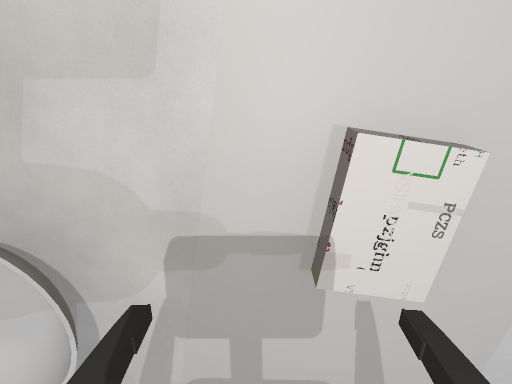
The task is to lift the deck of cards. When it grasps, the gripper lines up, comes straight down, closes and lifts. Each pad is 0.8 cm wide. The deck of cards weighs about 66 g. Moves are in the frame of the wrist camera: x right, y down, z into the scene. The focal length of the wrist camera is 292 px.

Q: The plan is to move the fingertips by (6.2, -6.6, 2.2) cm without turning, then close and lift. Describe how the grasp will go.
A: It's held firmly, and lifts cleanly.

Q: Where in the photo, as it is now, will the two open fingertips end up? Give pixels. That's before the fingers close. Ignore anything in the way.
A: (299, 152) and (508, 154)

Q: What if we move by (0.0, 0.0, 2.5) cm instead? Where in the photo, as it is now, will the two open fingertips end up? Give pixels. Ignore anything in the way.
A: (170, 290) and (373, 293)

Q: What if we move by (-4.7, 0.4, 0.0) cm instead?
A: (32, 321) and (278, 326)

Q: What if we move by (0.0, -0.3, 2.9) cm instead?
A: (172, 280) and (370, 284)

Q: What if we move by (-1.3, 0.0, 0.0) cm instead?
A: (118, 311) and (365, 315)

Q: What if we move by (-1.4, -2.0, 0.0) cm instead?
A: (116, 260) and (363, 264)
